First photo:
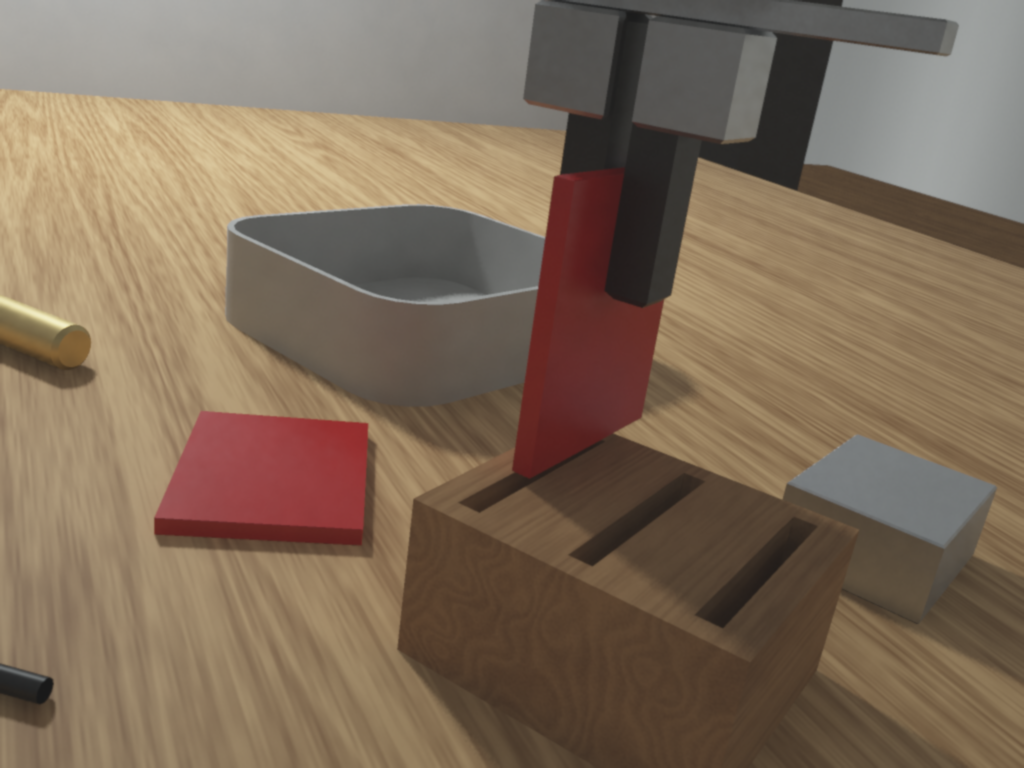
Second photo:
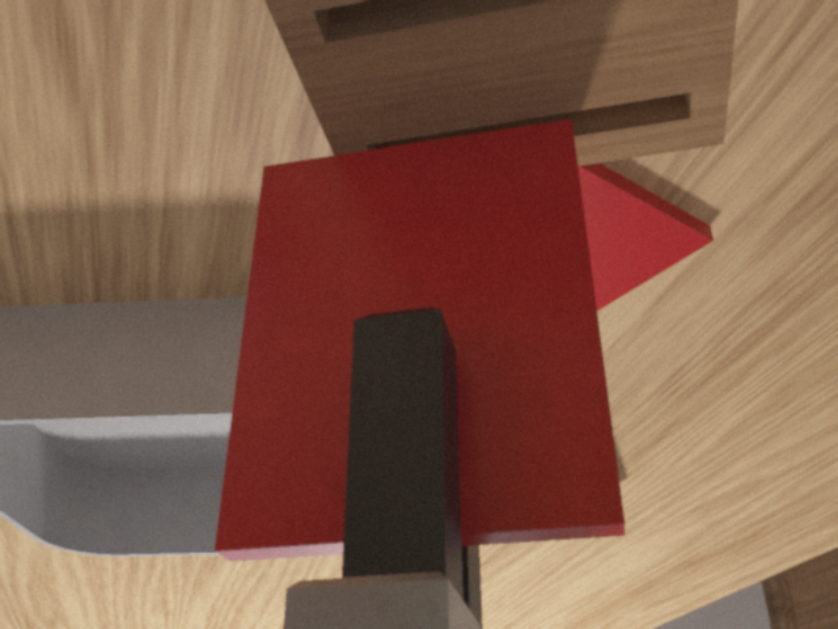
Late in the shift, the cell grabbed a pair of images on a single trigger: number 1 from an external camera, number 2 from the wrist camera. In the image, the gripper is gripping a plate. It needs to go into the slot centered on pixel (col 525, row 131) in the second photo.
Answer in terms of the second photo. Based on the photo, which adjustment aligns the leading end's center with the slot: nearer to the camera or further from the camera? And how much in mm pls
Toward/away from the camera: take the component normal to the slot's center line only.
nearer, 2.2 mm

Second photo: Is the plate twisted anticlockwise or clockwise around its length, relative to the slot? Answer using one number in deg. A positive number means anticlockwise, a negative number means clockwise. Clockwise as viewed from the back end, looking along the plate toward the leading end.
-1

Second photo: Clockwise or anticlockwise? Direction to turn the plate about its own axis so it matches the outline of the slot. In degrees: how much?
anticlockwise, 1 degree

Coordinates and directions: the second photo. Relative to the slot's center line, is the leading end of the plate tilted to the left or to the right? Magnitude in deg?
0 degrees

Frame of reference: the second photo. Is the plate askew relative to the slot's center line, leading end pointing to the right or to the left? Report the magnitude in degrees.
0 degrees

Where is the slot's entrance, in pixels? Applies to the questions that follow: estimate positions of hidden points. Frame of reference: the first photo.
[538, 469]

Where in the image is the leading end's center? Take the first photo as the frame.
[581, 442]

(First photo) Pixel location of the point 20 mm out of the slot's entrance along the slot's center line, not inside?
[550, 390]

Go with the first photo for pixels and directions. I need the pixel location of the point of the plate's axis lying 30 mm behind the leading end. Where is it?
[601, 328]

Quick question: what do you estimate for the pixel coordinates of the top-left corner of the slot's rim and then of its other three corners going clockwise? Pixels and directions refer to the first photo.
[457, 502], [586, 433], [605, 441], [479, 513]

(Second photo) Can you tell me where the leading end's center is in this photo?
[415, 152]

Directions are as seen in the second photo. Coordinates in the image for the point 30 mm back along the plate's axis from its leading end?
[415, 299]

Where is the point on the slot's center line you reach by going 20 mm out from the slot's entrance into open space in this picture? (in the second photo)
[533, 225]

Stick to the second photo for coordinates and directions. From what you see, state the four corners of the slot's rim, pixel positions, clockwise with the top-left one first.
[365, 144], [691, 92], [690, 118], [374, 167]

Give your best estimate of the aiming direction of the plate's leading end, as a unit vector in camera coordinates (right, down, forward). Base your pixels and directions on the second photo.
[0.00, -0.85, 0.53]

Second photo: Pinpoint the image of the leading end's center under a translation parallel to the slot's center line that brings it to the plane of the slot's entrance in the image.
[415, 147]

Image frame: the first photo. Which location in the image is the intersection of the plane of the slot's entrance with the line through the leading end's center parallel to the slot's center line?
[580, 447]

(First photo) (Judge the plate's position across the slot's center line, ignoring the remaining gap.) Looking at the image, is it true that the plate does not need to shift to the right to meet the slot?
Yes
